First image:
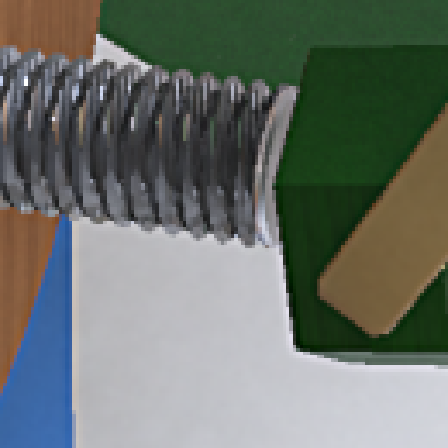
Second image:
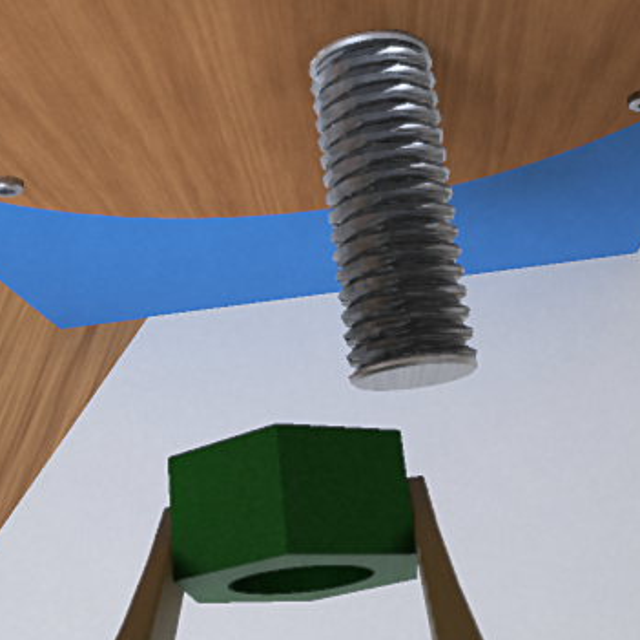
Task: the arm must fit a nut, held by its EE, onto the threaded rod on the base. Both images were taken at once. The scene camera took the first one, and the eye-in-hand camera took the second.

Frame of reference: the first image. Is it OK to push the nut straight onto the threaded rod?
No. Tilt the nut's tail end 8° toward the bottom of the picture and 4° further from the camera, pivoting on its leading end. Shift the nut 0.31 cm toward the top of the picture and 1.57 cm further from the camera. Then guide it straight on.
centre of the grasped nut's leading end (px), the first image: [328, 209]
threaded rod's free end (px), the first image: [289, 168]
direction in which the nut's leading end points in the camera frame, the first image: [-0.95, 0.01, 0.31]
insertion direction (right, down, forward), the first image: [-0.96, -0.13, 0.25]
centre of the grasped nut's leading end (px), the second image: [290, 460]
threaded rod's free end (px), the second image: [414, 377]
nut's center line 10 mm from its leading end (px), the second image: [298, 547]
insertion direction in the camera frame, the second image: [-0.11, -0.96, 0.26]
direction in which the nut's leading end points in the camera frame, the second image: [-0.09, -0.91, 0.41]
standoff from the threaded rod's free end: 0.84 cm
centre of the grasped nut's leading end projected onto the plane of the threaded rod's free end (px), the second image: [282, 388]
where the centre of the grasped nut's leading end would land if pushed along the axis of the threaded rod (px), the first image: [236, 195]

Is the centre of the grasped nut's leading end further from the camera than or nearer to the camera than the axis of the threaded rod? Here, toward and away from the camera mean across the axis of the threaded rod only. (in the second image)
nearer

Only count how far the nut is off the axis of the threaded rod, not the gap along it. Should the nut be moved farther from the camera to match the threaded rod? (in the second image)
Yes
